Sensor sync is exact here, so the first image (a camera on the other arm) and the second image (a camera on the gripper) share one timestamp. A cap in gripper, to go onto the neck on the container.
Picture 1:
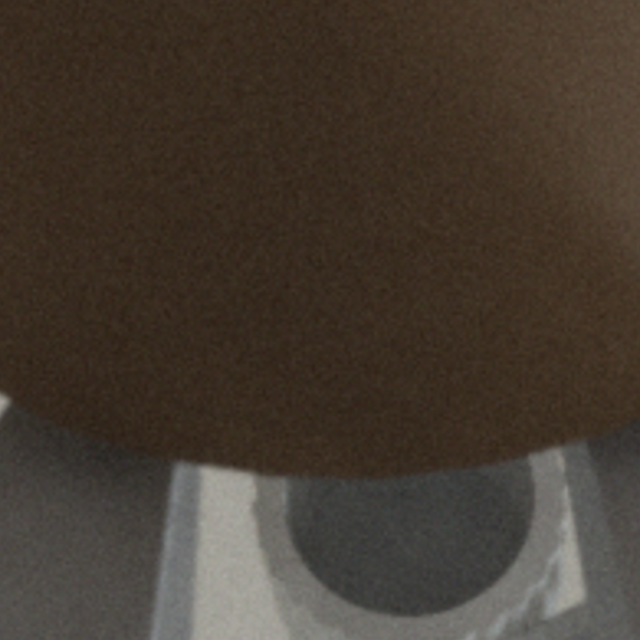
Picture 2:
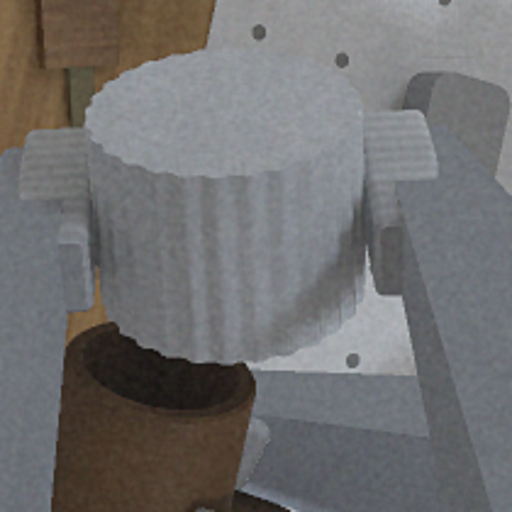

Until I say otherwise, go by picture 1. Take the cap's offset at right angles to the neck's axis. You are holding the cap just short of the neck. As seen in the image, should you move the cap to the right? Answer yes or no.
No
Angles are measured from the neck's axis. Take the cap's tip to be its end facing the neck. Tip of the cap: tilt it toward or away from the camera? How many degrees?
Away, 16°
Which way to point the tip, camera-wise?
Away from the camera.
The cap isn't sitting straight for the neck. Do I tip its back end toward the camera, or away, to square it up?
Toward
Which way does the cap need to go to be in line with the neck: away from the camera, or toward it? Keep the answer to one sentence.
It needs to go away from the camera.
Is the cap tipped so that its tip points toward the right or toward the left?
Its tip points toward the left.
